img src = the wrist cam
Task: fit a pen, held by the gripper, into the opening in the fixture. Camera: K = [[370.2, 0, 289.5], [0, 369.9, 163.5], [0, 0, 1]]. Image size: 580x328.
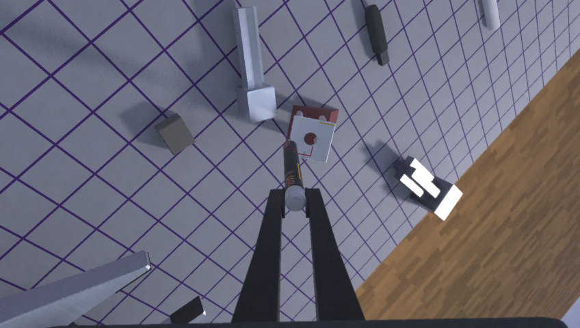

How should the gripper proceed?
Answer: Move the pen 15.0 mm to the right and 1.6 mm toward the bottom of the picture. Then push it straight in.
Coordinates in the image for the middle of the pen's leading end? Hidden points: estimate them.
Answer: [289, 138]
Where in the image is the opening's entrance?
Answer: [310, 139]
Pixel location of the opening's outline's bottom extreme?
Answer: [310, 145]
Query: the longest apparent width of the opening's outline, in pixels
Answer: 13 px
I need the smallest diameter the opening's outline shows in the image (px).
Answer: 13 px
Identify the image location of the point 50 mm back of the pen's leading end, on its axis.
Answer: [291, 162]
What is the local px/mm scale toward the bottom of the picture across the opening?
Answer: 1.4
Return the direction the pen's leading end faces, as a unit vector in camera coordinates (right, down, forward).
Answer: [-0.03, -0.33, 0.94]
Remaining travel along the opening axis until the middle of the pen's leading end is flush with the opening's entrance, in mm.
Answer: Unclear when looking along the axis: about 0 to 27 mm. A look from the side would help.
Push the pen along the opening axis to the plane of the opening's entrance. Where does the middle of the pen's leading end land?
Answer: [289, 137]
